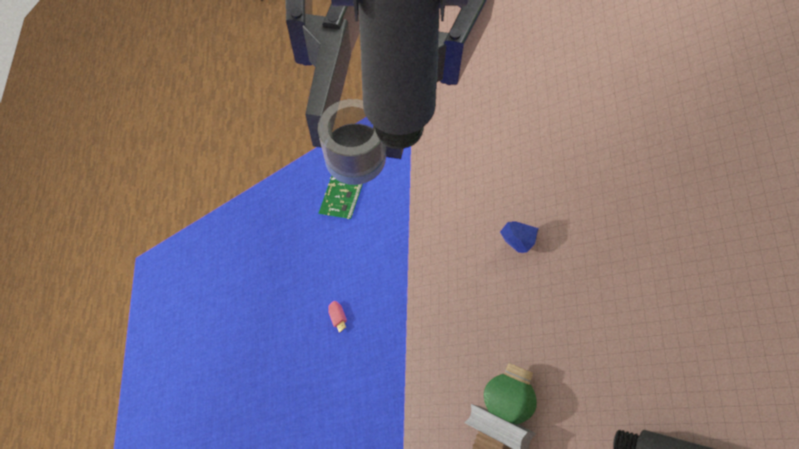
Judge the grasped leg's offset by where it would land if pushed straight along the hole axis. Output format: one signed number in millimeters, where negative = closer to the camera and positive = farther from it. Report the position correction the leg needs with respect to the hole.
15.3

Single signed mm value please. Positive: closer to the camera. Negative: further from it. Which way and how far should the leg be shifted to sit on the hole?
-15.3

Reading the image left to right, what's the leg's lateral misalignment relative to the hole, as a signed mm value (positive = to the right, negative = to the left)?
+16.3 mm
